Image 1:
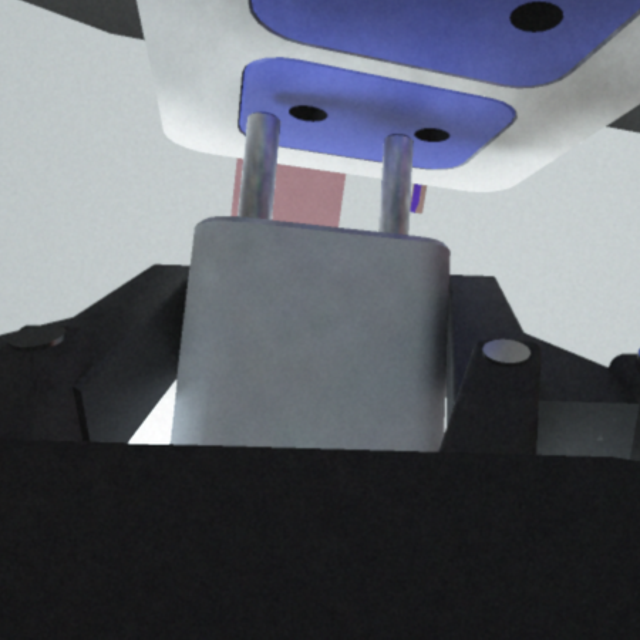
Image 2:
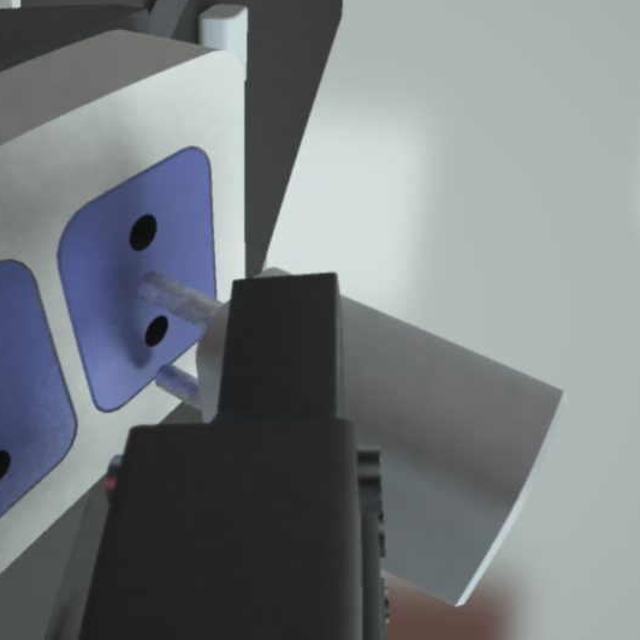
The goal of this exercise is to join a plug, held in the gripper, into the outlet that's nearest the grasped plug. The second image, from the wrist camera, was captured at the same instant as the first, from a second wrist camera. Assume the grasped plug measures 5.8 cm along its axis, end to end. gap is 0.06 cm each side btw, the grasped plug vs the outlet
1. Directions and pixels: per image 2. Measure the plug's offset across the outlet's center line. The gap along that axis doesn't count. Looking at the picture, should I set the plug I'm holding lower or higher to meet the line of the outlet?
higher

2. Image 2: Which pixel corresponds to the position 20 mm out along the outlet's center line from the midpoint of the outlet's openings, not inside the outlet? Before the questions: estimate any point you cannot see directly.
(256, 339)

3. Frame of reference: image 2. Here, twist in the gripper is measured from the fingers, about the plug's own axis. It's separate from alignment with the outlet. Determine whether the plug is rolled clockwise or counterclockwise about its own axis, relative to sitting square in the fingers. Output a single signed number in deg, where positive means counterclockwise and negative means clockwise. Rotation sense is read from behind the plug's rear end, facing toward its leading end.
-17

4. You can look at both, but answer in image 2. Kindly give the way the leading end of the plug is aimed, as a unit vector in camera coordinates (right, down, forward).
[-0.85, -0.38, 0.37]

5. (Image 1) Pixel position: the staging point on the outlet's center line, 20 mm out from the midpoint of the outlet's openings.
(364, 255)

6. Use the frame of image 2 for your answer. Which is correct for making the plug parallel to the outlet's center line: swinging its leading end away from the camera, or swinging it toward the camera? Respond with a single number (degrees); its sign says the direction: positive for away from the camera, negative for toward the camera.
0

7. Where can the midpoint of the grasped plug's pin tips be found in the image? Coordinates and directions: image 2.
(154, 331)

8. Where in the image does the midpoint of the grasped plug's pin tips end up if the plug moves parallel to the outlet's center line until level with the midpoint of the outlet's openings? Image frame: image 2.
(142, 324)

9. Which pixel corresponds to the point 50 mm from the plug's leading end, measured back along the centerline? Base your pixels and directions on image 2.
(459, 485)

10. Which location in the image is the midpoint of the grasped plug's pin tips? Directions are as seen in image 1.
(334, 127)

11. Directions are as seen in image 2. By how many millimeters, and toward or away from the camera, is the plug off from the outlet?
3 mm away from the camera.

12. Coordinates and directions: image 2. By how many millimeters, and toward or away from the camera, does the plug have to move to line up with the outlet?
3 mm toward the camera.

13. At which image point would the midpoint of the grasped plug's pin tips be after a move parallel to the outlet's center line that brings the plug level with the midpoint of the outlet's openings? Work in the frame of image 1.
(335, 110)

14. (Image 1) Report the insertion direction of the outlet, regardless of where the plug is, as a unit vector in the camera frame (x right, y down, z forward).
[0.03, -0.98, 0.21]

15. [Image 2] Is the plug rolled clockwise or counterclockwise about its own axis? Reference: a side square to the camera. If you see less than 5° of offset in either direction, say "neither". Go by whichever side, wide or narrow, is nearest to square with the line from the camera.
clockwise

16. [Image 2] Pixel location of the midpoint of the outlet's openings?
(150, 284)

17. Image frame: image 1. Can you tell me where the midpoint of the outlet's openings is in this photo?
(372, 124)

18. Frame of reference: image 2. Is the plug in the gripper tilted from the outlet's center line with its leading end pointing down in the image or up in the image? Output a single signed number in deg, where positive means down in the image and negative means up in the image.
1
